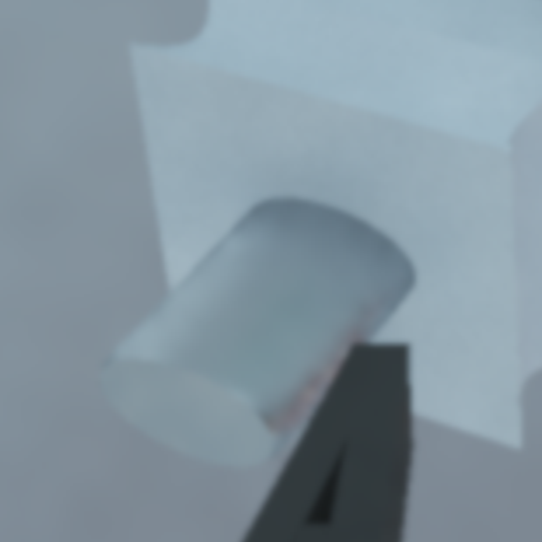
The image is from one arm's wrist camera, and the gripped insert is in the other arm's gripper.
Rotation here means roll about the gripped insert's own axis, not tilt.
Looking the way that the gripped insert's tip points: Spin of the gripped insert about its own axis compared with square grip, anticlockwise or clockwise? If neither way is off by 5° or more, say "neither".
Anticlockwise
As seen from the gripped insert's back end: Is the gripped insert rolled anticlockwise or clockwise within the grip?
Anticlockwise
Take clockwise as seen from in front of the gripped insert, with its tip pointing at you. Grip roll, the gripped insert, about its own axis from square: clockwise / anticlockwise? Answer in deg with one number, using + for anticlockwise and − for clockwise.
-18
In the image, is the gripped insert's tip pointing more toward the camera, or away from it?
Toward
